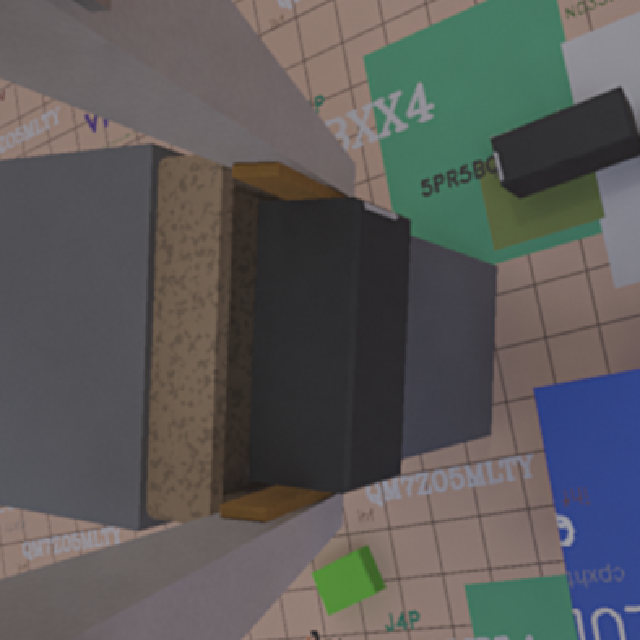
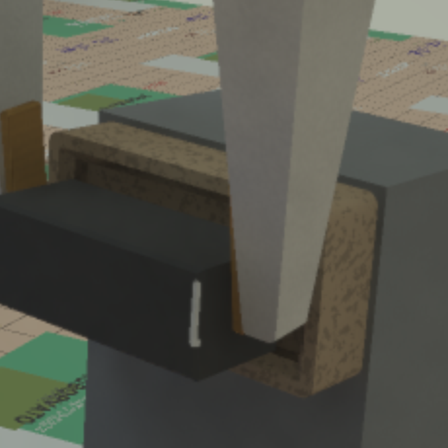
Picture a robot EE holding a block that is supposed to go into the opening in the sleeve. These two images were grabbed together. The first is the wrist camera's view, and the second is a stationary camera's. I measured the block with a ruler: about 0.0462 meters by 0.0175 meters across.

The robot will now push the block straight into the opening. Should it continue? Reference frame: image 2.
Yes. It's lined up and straight, so push it straight in.

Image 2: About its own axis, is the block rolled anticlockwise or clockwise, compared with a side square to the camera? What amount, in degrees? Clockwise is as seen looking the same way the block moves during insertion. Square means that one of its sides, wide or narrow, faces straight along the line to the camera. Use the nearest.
Clockwise, 27°
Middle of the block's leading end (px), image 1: [284, 342]
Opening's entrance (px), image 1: [282, 342]
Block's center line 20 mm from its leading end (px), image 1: [381, 346]
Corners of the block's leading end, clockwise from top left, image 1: [258, 207], [317, 225], [308, 461], [247, 475]
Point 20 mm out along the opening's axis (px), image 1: [379, 346]
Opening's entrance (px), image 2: [173, 258]
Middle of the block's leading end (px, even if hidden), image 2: [172, 259]
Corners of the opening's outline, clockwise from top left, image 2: [66, 159], [302, 230], [291, 366], [61, 282]
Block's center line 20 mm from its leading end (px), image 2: [85, 285]
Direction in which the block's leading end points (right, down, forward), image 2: [0.60, -0.16, 0.79]
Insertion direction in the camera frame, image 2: [0.60, -0.16, 0.79]
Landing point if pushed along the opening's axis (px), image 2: [173, 259]
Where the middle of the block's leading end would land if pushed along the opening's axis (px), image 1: [283, 342]

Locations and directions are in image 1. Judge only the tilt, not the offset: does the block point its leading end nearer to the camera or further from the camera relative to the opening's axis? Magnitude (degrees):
0°
